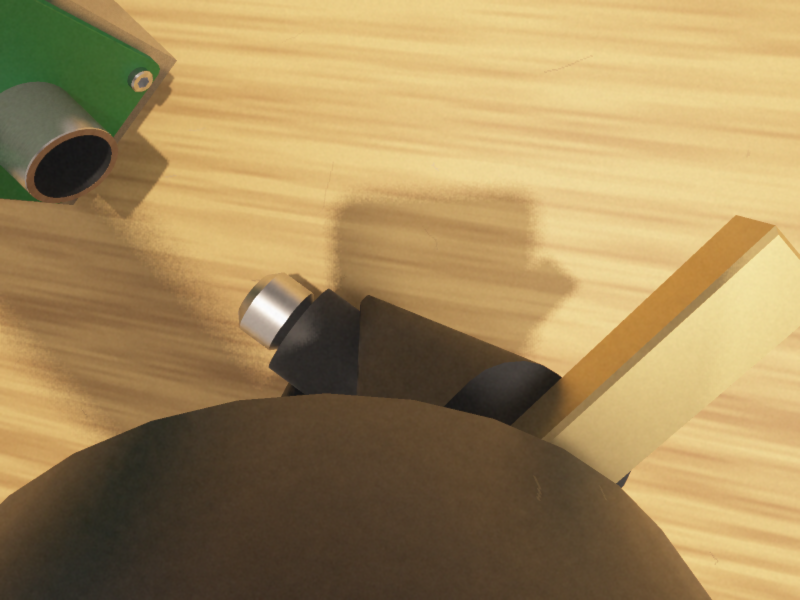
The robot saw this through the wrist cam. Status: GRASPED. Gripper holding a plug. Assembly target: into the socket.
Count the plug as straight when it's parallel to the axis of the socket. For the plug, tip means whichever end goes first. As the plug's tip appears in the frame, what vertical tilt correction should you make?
Tip tilted up
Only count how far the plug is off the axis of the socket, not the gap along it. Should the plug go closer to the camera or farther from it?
Closer
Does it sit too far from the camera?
Yes.
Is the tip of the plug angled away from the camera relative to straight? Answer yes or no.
no
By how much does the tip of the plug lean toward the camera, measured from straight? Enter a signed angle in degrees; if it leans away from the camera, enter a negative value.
1.8°
